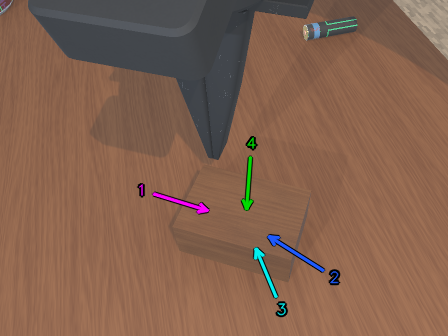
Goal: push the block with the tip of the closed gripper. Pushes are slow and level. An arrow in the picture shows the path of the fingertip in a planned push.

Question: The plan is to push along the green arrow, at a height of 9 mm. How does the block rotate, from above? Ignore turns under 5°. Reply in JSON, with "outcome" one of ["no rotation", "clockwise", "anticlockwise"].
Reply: {"outcome": "no rotation"}
